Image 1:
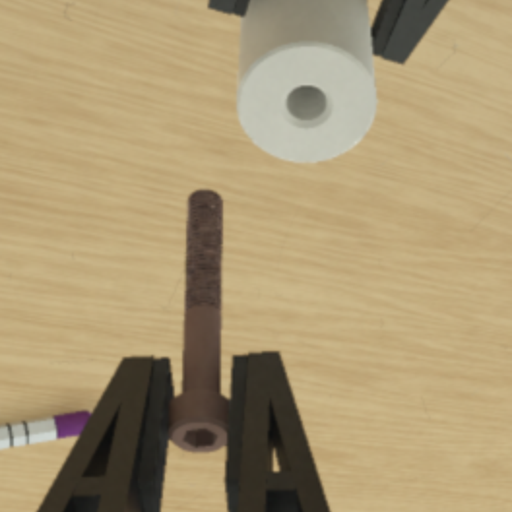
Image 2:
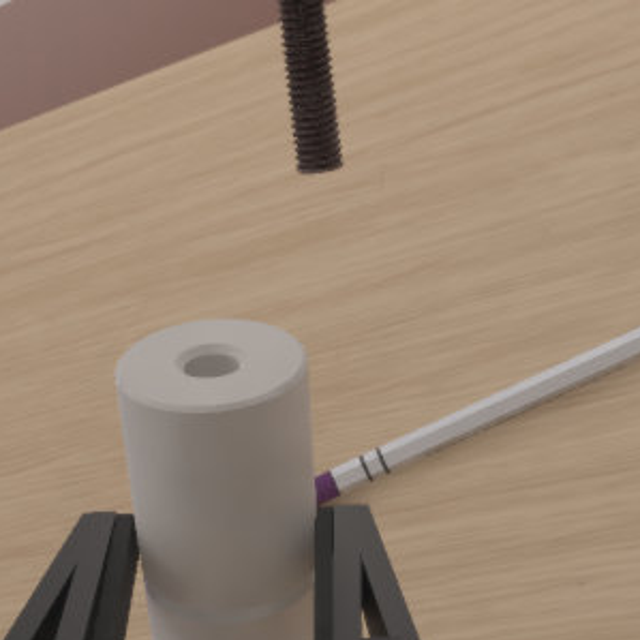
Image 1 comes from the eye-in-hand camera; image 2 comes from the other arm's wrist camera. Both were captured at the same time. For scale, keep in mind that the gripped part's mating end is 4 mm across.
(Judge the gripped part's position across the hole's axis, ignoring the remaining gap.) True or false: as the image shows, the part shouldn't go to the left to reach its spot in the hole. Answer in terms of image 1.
True
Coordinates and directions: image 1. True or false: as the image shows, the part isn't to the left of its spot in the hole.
False
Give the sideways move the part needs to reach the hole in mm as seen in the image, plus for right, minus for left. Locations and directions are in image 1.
+11.1 mm
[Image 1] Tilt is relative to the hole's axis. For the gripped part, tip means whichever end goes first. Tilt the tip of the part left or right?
Right
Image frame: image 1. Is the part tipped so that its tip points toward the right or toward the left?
Its tip points toward the left.
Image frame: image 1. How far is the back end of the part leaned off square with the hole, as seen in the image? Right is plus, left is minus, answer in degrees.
2°
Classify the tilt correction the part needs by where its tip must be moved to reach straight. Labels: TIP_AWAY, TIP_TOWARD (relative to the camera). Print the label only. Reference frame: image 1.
TIP_AWAY
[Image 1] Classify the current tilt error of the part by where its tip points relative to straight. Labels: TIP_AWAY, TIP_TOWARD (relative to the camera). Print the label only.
TIP_TOWARD
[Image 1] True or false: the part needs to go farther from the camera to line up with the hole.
False
